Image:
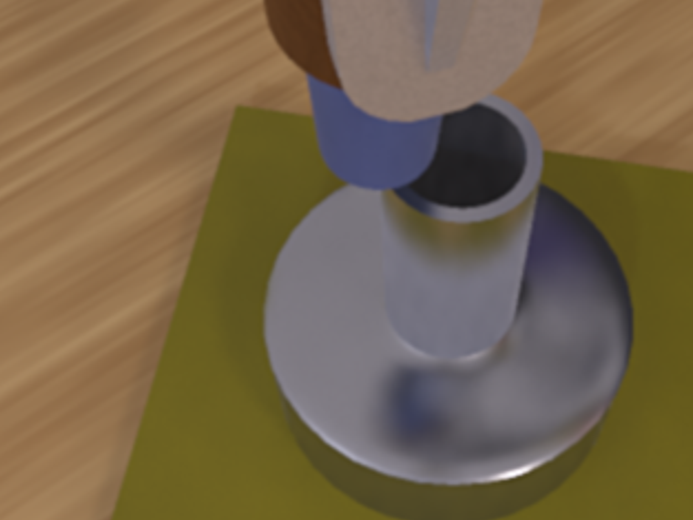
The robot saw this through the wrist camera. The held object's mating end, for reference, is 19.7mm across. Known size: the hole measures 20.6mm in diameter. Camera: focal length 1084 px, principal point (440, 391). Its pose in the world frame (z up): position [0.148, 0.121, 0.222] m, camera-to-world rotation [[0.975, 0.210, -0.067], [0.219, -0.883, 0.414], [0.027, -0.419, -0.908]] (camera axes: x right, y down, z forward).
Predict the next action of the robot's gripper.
Swing the held object's rear end 4.7 degrees away from the camera, pivoting on its lower end. Move the held object 13 mm right and 3 mm away from the camera. Then guide it straight in.

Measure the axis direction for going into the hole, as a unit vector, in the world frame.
[0.00, 0.00, -1.00]

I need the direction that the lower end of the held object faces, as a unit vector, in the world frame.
[-0.05, 0.07, -1.00]

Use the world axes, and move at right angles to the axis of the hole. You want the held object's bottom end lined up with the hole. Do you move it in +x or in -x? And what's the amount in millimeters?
+x, 12 mm

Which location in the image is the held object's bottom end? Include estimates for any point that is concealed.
(377, 138)

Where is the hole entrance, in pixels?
(460, 153)

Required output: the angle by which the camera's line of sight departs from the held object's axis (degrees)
33.2 degrees

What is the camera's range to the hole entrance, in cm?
17.2 cm

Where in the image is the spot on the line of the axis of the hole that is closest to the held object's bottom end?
(462, 124)

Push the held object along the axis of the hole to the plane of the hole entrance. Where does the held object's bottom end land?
(378, 167)
